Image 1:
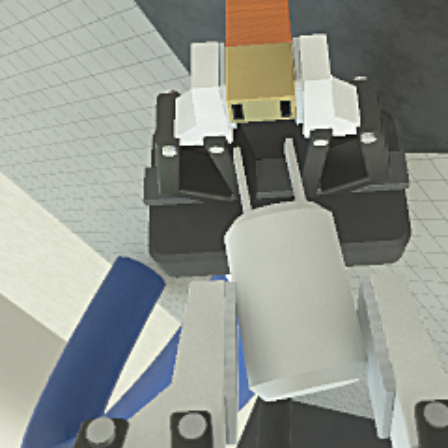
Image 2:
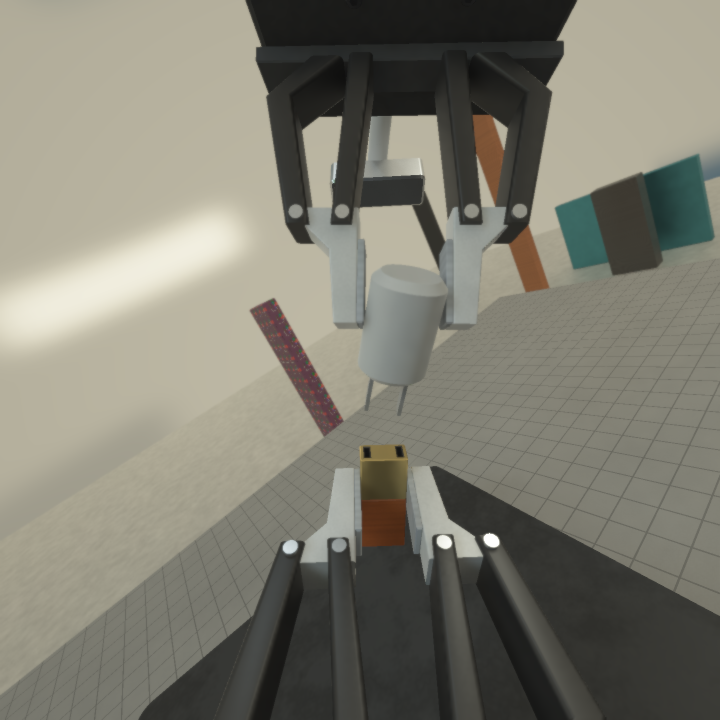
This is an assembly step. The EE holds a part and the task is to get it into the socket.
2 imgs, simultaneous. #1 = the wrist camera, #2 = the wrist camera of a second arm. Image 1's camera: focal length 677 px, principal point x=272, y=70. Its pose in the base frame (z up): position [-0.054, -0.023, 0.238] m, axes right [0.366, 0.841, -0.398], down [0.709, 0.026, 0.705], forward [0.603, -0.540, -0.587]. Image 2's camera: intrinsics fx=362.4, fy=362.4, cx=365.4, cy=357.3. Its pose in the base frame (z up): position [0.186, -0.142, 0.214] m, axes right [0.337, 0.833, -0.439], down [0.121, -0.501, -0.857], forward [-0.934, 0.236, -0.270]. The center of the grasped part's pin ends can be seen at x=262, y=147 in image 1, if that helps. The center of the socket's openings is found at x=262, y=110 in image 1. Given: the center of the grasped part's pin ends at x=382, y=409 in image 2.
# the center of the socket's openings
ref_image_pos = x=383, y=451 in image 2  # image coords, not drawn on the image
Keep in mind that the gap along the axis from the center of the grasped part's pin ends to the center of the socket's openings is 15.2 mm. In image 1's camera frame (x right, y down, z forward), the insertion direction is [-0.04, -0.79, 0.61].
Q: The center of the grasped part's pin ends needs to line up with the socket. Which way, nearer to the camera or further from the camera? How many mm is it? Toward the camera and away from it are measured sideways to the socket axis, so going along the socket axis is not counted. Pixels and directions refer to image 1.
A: further, 6.6 mm

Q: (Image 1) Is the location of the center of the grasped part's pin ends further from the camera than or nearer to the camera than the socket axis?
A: nearer

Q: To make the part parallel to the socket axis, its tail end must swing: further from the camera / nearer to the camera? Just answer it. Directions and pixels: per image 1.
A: nearer

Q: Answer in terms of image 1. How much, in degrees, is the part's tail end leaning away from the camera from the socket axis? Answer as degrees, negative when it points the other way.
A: 9

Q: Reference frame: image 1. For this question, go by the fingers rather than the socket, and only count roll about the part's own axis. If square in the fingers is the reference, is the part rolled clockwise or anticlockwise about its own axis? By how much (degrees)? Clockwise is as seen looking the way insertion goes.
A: clockwise, 1 degree

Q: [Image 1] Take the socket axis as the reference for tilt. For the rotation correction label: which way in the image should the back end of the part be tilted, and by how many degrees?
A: Left, 9°

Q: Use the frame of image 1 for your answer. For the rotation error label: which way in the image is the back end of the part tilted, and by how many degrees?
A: Right, 9°

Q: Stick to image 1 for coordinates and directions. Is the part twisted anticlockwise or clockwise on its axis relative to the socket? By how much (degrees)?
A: clockwise, 5 degrees

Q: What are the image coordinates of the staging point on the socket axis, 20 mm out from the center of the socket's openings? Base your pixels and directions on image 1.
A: x=264, y=177

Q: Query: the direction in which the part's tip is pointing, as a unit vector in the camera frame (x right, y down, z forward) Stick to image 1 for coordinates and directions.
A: [-0.20, -0.86, 0.47]

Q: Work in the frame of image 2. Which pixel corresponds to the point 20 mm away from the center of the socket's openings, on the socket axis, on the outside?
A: x=384, y=406

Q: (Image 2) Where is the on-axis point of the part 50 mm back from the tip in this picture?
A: x=408, y=287

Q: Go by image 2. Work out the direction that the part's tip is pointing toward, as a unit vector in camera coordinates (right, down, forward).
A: [-0.15, 0.86, 0.49]

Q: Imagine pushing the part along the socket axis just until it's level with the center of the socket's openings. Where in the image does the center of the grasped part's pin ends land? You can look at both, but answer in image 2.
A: x=381, y=442

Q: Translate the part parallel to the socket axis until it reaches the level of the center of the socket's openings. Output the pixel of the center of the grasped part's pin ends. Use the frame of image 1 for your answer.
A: x=260, y=96
